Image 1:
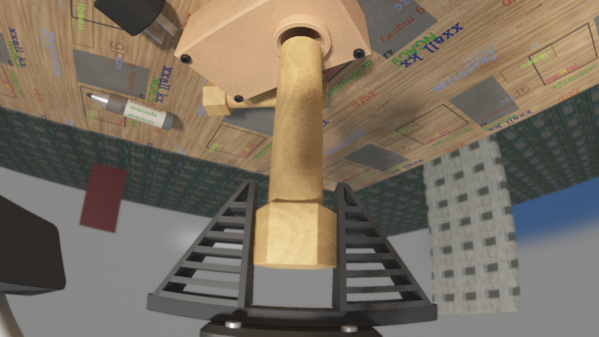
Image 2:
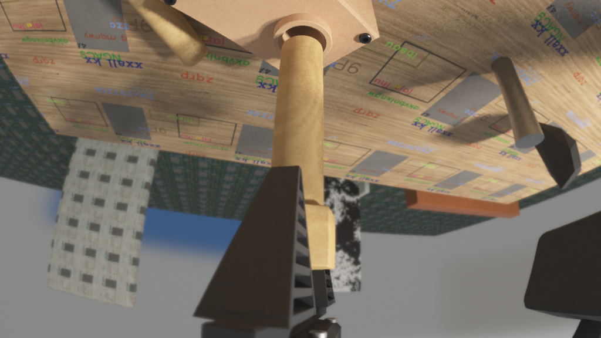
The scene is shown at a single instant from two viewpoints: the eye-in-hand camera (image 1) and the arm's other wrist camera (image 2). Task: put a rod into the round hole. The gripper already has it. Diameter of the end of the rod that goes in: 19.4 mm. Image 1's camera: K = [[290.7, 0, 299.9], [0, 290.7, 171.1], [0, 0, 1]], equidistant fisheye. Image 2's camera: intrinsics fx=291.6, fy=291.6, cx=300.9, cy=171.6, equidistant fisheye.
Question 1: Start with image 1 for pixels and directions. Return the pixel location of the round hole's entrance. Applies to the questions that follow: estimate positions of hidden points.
(301, 44)

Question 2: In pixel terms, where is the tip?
(301, 51)

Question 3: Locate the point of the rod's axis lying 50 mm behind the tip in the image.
(297, 143)

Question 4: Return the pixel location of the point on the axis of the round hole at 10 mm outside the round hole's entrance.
(300, 58)

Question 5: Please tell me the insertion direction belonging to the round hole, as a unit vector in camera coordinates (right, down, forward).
[0.03, -0.92, 0.38]

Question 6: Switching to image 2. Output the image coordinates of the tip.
(302, 50)

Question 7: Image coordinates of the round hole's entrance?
(302, 43)

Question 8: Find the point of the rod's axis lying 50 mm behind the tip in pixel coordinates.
(298, 142)

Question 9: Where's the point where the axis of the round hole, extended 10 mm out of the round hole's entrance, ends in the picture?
(301, 57)

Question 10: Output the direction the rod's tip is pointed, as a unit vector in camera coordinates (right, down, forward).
[0.03, -0.93, 0.38]

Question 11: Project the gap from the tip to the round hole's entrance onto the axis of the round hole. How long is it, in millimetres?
4.7 mm

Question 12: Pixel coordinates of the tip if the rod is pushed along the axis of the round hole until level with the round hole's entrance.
(302, 43)

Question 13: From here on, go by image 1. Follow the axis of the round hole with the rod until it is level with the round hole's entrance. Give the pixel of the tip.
(301, 44)
